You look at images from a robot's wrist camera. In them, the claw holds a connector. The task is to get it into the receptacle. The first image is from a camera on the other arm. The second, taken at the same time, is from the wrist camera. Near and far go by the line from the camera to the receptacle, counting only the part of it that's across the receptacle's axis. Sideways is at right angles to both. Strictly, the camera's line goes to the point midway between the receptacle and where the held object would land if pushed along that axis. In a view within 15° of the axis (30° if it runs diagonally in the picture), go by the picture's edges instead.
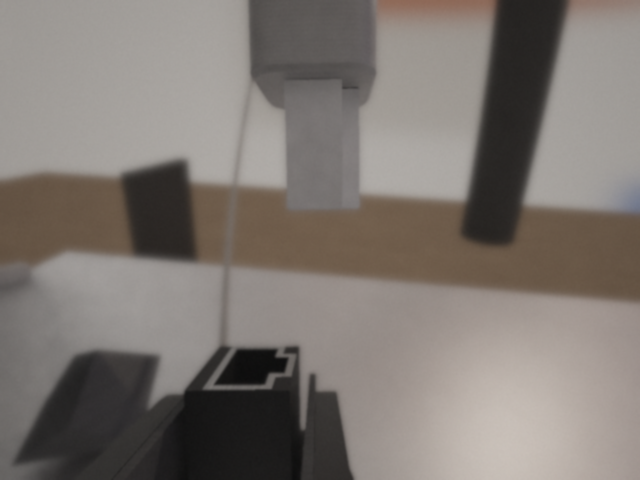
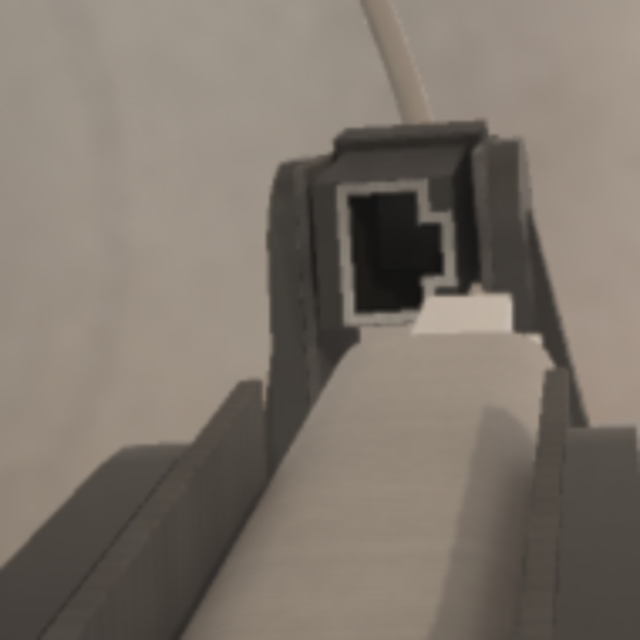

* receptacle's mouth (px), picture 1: [249, 365]
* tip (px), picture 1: [317, 209]
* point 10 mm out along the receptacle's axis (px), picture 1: [247, 300]
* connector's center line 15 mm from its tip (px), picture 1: [316, 94]
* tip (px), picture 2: [472, 367]
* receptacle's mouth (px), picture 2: [386, 252]
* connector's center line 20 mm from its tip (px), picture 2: [439, 490]
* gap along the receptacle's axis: 23.2 mm
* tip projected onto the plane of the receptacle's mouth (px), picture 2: [496, 278]
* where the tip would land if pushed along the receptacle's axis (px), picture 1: [319, 375]
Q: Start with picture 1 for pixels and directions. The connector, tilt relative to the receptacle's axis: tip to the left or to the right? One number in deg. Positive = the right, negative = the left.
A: 0
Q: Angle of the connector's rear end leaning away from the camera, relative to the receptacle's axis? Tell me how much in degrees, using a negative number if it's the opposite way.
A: 0
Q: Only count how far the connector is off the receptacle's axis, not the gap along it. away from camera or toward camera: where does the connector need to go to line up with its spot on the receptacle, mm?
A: away from camera, 4.8 mm
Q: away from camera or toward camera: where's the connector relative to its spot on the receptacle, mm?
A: toward camera, 4.8 mm
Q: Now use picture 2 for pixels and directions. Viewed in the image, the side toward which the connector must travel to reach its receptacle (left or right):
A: Left
